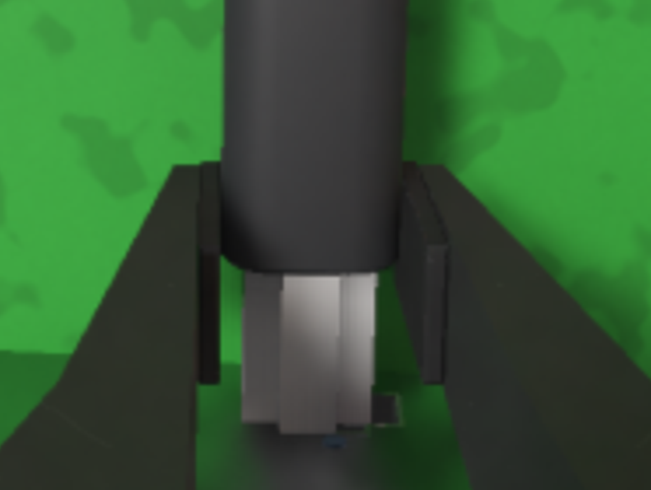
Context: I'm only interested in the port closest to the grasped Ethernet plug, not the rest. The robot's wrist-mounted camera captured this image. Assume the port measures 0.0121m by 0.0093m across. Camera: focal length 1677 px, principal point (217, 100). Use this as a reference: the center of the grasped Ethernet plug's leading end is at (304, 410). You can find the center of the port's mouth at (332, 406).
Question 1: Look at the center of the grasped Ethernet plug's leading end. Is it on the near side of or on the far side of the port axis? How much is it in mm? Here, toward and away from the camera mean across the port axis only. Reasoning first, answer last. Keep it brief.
Tip at (304, 410), port at (332, 406)
Gap along the axis ≈ 0.3 mm
Pushed straight in, it lands at (304, 413)
Its miss has a component of 8.9 px to the near side
Scale that way ≈ 4.19 px/mm
Offset = 8.9 / 4.19 = 2.1 mm
Answer: 2.1 mm to the near side
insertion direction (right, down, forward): [-0.04, 0.98, 0.21]
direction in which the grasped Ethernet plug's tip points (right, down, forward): [-0.01, 0.98, 0.22]
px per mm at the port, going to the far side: 4.1
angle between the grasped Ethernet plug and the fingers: 92°
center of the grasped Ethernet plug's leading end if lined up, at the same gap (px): (332, 403)
